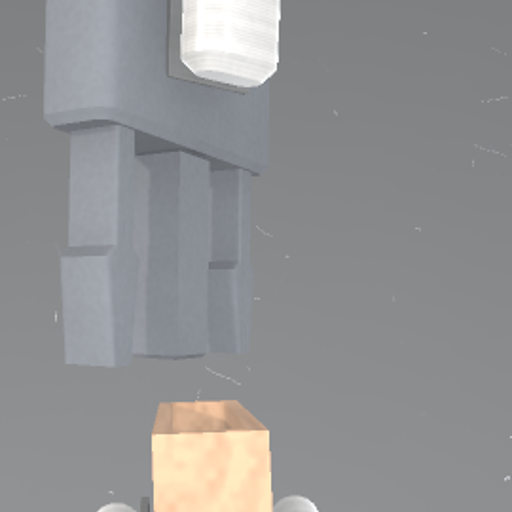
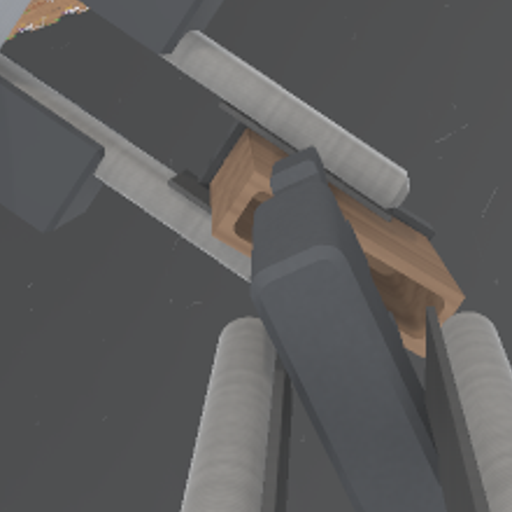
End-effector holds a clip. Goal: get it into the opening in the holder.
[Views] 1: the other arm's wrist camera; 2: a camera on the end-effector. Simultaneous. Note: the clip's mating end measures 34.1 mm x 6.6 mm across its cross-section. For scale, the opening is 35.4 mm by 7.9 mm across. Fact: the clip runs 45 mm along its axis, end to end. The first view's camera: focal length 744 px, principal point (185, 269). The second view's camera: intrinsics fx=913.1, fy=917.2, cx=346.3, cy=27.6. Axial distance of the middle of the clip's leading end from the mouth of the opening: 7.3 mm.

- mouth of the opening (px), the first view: (202, 413)
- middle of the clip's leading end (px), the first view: (168, 357)
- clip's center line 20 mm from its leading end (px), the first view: (171, 191)
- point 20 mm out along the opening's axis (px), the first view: (196, 255)
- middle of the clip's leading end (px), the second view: (336, 248)
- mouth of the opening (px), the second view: (342, 267)
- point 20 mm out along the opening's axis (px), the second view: (364, 328)
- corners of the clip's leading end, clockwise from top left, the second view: (271, 163), (314, 144), (399, 329), (358, 347)
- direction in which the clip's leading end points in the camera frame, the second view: [-0.08, -0.16, 0.98]
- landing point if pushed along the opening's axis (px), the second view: (329, 230)
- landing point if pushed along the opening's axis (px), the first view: (171, 418)
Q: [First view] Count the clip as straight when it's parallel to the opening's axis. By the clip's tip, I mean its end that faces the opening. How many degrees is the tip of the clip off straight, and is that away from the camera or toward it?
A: 2.8°, away from the camera
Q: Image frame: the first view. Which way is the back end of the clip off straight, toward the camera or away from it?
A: Toward the camera, by 2.8°.
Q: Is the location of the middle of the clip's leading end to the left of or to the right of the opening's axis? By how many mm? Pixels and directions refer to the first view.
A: 4 mm left
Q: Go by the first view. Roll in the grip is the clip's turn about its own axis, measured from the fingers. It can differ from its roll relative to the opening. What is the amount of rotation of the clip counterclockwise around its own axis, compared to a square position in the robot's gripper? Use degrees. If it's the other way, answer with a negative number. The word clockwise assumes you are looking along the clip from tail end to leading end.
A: 22.9
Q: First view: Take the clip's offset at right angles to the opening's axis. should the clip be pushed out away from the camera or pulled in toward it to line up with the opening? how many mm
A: pushed out away from the camera, 5 mm
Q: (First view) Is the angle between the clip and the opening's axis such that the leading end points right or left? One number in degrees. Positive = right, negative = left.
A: -2.9
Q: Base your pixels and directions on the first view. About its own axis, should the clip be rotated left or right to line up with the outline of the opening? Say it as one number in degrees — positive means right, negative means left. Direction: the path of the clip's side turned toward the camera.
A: 32.3
